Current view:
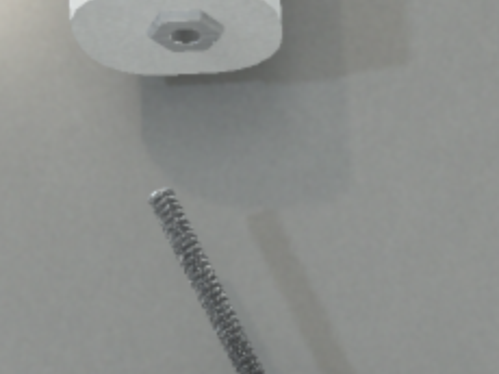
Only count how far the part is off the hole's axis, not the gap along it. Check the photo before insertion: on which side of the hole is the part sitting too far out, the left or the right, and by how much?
The left, 4.4 mm

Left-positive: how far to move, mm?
-4.4 mm

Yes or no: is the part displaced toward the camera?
No

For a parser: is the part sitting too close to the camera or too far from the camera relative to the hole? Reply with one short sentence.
It is too far from the camera.

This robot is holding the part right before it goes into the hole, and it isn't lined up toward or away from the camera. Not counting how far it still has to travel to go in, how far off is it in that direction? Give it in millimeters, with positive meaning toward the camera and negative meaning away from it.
-4.4 mm

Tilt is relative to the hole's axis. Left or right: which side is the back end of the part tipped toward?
Right

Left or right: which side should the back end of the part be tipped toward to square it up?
Left

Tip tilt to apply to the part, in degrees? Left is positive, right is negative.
-24°
